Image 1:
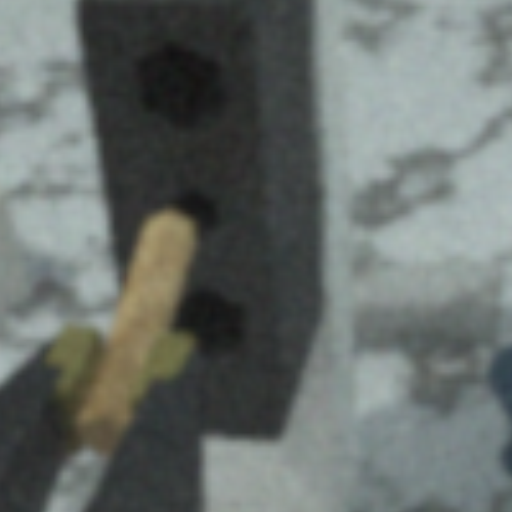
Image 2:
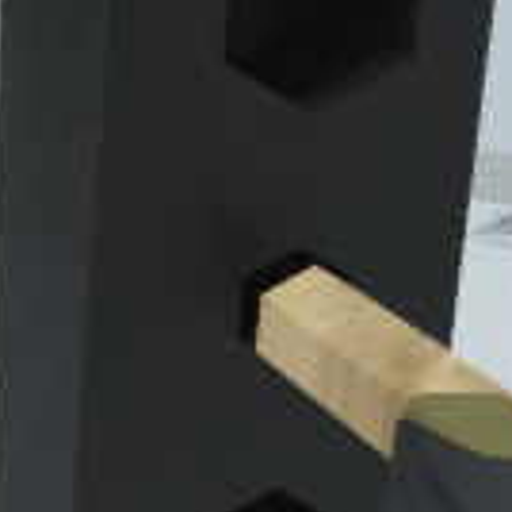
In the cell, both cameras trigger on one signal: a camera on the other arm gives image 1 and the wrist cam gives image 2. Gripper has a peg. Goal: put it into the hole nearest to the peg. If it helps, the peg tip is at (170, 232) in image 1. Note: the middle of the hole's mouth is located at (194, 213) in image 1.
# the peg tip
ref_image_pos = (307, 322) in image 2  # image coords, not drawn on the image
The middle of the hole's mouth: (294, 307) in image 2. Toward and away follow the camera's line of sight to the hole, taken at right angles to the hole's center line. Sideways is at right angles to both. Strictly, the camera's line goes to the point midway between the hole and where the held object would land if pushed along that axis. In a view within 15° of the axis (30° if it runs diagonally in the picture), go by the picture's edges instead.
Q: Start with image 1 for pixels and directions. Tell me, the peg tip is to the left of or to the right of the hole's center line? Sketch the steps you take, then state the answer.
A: Tip at (170, 232), hole at (194, 213)
Gap along the axis ≈ 9.6 mm
Pushed straight in, it lands at (183, 205)
Its miss has a component of 13.7 px left
Scale that way ≈ 5.15 px/mm
Offset = 13.7 / 5.15 = 2.7 mm
Answer: Left
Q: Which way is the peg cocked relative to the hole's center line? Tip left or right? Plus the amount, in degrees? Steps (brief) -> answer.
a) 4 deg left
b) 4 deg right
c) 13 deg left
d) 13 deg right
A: Tip at (170, 232)
50 mm back along its center line: (116, 400)
If it were straight, that would be at (95, 397)
The difference has a component of 20.4 px right
At about 5.91 px/mm, that's 20.4 / 5.91 = 3.5 mm
Its tail end leans asin(3.5 / 50) = 4° that way, so its tip points left
Answer: a
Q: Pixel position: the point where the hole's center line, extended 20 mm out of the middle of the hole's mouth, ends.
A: (168, 272)
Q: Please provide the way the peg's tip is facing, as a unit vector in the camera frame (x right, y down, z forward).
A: [0.14, -0.72, 0.68]
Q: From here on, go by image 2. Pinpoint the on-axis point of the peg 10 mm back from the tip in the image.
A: (359, 359)
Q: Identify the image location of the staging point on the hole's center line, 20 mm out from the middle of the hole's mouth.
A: (376, 379)
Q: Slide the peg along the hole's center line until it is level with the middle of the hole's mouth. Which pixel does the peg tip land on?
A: (271, 290)
